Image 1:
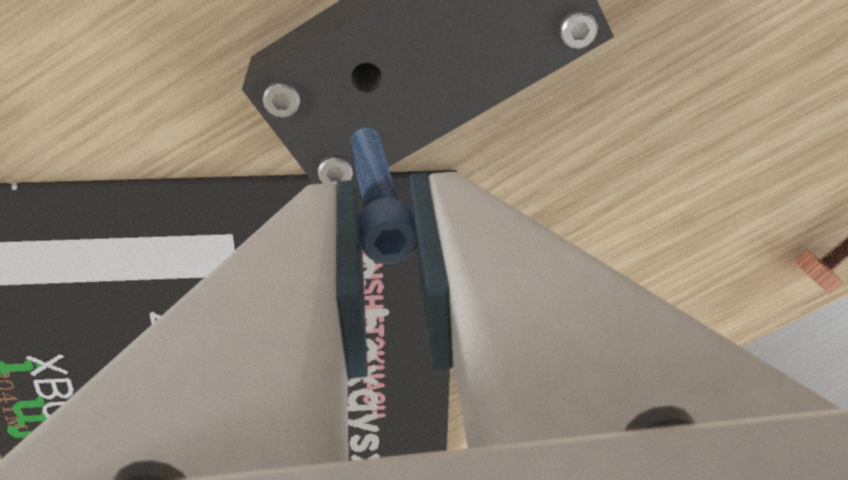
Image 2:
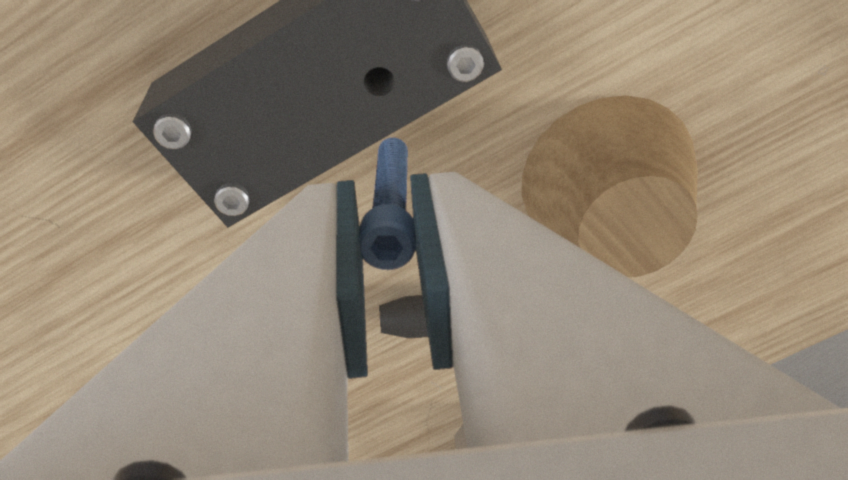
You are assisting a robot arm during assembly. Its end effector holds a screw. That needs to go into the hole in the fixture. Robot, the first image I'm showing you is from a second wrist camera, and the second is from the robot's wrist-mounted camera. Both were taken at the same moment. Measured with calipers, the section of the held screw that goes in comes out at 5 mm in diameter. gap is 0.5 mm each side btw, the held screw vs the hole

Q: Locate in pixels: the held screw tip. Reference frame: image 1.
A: [365, 140]
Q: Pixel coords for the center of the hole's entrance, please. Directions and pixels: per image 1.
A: [366, 77]
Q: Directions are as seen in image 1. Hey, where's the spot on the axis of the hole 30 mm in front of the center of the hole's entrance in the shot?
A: [371, 142]
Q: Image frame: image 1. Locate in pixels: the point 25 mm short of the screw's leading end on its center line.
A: [385, 222]
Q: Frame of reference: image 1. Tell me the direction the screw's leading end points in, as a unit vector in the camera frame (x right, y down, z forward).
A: [-0.17, -0.54, 0.83]
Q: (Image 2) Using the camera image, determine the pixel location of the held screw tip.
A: [393, 150]
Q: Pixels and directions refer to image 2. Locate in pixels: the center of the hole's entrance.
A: [379, 81]
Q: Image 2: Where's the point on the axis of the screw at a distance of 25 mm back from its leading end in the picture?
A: [387, 228]
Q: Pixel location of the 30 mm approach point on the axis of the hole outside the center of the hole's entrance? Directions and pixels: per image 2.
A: [387, 153]
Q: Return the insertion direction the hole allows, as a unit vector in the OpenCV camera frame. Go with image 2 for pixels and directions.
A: [-0.09, -0.55, 0.83]
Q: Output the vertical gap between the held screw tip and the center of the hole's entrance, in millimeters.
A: 29 mm
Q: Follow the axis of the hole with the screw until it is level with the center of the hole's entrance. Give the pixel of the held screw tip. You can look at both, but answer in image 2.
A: [384, 81]
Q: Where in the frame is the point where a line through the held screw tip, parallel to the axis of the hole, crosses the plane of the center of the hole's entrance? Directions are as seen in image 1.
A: [361, 78]
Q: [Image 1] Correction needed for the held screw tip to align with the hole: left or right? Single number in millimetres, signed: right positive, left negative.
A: 1
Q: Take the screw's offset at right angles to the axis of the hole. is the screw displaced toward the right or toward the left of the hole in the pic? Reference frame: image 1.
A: toward the left
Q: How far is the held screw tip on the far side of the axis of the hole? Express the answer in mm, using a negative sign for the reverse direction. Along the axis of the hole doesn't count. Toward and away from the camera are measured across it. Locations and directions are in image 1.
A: 0
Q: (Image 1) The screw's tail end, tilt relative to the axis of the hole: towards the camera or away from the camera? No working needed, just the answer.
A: Away
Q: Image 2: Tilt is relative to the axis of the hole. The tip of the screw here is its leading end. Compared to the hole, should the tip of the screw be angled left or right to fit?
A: Left.
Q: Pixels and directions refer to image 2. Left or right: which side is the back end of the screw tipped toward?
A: Left
